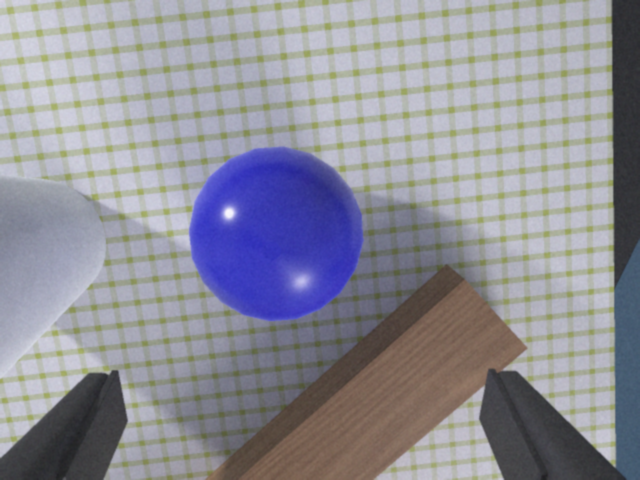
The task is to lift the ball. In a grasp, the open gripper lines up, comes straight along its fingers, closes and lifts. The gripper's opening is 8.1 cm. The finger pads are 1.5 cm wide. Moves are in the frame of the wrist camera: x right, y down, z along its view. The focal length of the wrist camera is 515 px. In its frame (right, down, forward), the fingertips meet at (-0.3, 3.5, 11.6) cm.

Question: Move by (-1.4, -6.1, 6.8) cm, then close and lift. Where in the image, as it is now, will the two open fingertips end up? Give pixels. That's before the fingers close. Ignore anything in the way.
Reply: (156, 165) and (383, 166)

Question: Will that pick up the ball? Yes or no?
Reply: No

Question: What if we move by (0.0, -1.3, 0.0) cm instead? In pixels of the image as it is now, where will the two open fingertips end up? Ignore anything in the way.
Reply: (124, 336) and (482, 335)

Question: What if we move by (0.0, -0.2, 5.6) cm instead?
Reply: (187, 338) and (430, 337)
